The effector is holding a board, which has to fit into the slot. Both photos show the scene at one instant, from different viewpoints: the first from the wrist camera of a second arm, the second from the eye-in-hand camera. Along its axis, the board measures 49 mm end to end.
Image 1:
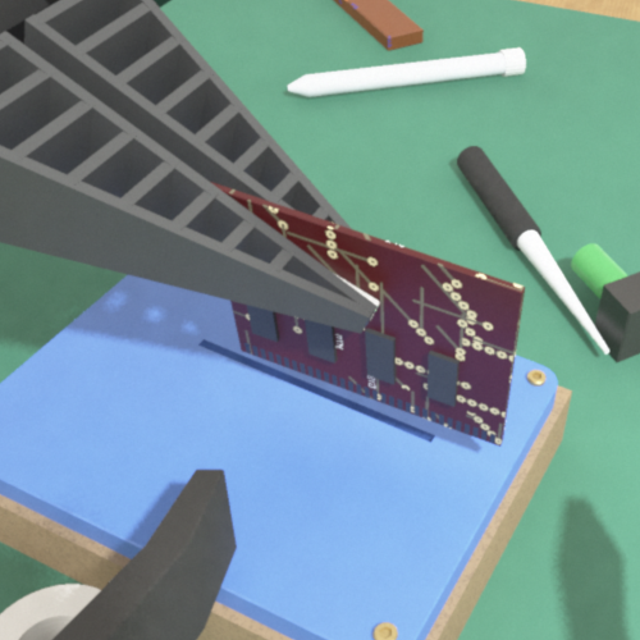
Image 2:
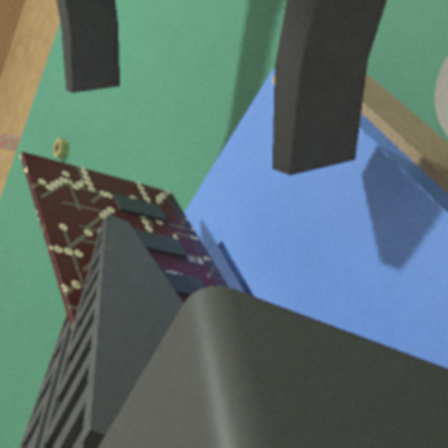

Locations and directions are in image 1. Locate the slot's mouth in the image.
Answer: (313,388)

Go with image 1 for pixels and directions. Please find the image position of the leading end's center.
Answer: (368,395)

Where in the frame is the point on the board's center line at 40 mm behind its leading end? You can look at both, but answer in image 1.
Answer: (362,270)

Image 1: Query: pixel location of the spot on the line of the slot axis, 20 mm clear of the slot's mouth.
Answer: (307,330)

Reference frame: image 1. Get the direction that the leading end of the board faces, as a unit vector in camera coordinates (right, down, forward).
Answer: [-0.08, 0.64, 0.76]

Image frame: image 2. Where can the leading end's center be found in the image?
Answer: (216,270)

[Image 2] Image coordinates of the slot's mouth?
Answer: (275,339)

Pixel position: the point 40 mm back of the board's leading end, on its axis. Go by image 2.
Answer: (80,240)

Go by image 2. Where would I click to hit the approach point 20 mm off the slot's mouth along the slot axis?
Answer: (208,334)

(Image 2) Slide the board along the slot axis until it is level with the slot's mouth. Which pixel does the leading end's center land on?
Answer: (249,274)

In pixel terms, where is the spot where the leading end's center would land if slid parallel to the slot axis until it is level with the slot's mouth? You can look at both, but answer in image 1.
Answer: (370,425)

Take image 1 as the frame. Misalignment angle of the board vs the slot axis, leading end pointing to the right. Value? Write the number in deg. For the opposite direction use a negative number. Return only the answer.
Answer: 1

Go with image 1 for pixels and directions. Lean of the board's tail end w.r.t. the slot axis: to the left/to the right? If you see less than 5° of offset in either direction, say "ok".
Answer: ok

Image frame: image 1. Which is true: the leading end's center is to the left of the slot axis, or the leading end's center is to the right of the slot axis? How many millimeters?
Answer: right, 13 mm

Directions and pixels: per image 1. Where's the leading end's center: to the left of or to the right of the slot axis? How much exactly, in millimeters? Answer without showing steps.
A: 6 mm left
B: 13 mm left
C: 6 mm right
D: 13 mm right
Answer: D

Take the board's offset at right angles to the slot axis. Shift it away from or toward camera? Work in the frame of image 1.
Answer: Away

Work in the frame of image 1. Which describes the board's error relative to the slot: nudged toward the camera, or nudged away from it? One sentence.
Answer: It's nudged toward the camera.

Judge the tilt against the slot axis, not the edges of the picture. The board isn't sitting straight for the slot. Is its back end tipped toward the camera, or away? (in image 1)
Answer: Toward

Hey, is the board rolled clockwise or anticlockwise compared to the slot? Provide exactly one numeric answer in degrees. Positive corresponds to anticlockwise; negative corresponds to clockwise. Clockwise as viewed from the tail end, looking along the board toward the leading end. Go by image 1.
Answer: 4

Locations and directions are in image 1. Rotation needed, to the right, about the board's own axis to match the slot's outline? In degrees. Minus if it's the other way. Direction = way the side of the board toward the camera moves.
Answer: -4
